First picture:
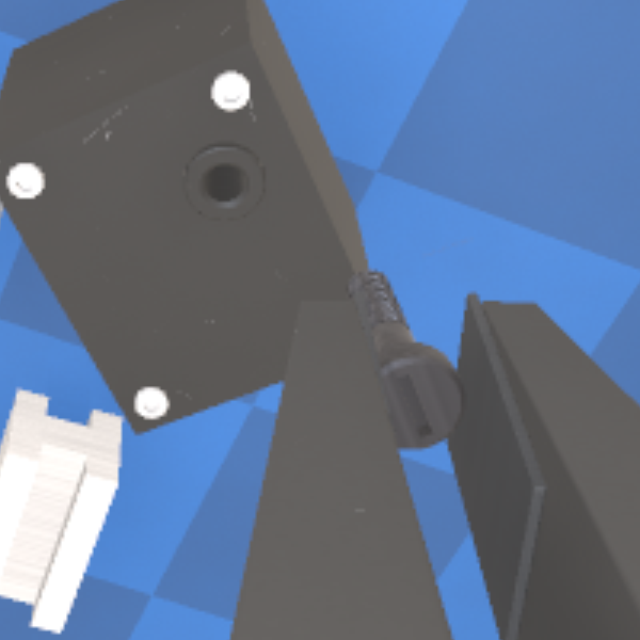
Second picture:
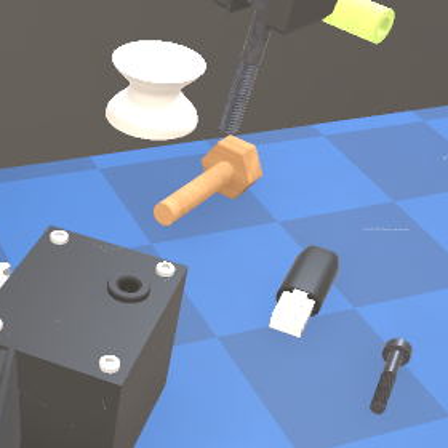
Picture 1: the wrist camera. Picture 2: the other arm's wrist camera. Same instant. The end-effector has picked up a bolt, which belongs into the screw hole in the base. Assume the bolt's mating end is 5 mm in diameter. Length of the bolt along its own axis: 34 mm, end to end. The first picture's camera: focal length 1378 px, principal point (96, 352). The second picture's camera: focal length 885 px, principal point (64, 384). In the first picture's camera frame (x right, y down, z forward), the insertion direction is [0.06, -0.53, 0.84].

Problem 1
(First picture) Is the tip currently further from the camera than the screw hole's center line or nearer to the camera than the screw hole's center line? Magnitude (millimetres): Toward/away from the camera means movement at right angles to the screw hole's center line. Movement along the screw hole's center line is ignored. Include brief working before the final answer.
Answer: The first picture: tip at (368, 289), screw hole at (224, 185)
The second picture: tip at (227, 131), screw hole at (129, 284)
Let g be the gap along the axis, d the offset away from the first picture's camera, and s the offset to the right in the first picture
s ≈ 16.7 mm
In the first picture it looks 12.9 mm out along the axis: 0.43 g + 0.9 d - 0.08 s = 12.9
In the second picture it looks 39.7 mm out along the axis: 0.79 g - 0.53 d - 0.32 s = 39.7
Solving: g = 51.2 mm, d = -8.7 mm
So: 8.7 mm nearer
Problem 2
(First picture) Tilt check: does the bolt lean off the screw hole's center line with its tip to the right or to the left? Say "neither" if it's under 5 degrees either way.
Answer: neither
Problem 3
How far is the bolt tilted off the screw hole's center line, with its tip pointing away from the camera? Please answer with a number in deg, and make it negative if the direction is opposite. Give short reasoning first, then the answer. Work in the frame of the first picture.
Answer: If it were straight, the bolt would be seen about 30° from end-on
It's seen about 20° from end-on
Its back end leans 30 - 20 = 10° nearer to the camera, so its tip points further from the camera
So: 10
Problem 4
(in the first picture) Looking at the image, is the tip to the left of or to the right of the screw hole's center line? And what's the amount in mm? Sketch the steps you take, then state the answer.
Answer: Tip at (368, 289), screw hole at (224, 185)
Gap along the axis ≈ 51.5 mm
Pushed straight in, it lands at (329, 116)
Its miss has a component of 112.8 px to the right
Scale that way ≈ 6.76 px/mm
Offset = 112.8 / 6.76 = 16.7 mm
So: 16.7 mm right
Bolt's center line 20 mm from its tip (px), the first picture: (393, 351)
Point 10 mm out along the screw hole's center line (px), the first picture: (226, 215)
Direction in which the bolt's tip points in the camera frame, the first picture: [0.06, -0.36, 0.93]
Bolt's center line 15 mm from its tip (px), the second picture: (247, 70)
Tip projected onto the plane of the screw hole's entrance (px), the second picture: (194, 295)
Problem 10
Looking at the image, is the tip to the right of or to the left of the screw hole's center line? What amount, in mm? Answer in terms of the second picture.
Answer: 18.8 mm right
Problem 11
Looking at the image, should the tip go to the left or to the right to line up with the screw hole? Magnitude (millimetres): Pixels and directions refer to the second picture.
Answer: 18.8 mm left
